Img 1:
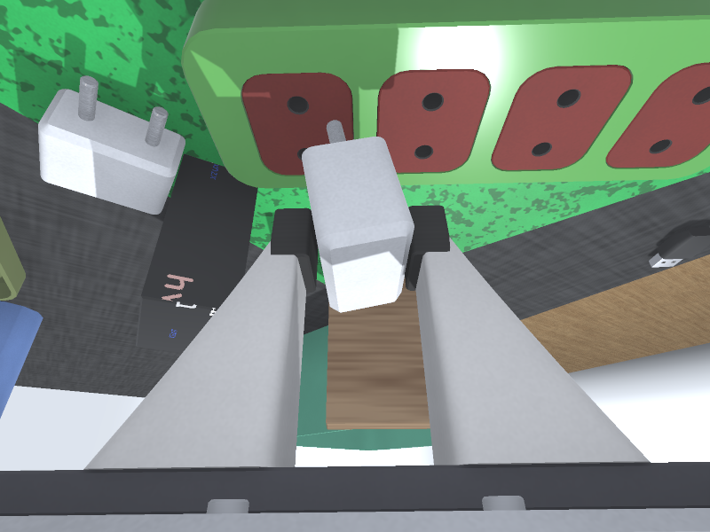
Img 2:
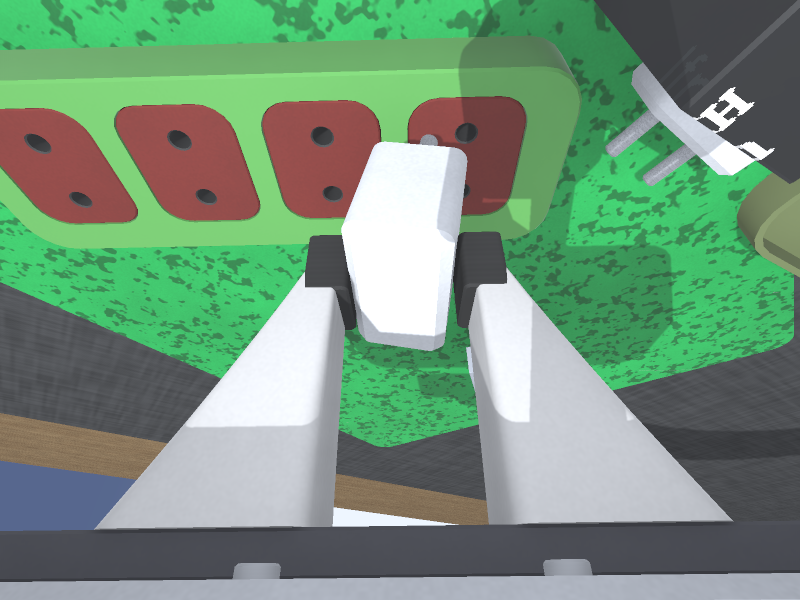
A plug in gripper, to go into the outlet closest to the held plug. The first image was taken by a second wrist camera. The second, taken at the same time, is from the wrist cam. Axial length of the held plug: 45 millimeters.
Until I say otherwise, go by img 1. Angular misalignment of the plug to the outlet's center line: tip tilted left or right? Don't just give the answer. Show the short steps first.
Tip at x=336, y=150
30 mm back along its center line: x=356, y=231
If it were straight, that would be at x=334, y=233
The difference has a component of 21.7 px right
At about 3.81 px/mm, that's 21.7 / 3.81 = 5.7 mm
Its tail end leans asin(5.7 / 30) = 11° that way, so its tip points left
=> Left

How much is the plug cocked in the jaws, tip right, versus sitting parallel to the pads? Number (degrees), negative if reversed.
-11
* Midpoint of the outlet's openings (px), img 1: x=302, y=132
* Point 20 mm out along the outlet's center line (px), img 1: x=298, y=181
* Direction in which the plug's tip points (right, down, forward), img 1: [-0.20, -0.85, 0.49]
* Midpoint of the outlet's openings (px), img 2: x=463, y=164
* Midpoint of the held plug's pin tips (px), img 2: x=428, y=172
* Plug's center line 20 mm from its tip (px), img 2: x=416, y=222
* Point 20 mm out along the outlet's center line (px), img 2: x=470, y=211
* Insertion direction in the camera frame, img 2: [-0.01, -0.78, 0.62]
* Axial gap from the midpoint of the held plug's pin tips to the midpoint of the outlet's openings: 6.2 mm
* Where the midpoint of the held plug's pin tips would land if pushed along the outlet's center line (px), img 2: x=427, y=159
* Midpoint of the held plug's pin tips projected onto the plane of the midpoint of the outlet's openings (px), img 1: x=336, y=136

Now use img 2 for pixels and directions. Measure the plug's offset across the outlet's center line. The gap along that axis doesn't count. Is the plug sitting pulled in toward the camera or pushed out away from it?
Pulled in toward the camera, 3.5 mm.

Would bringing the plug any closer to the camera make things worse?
Yes
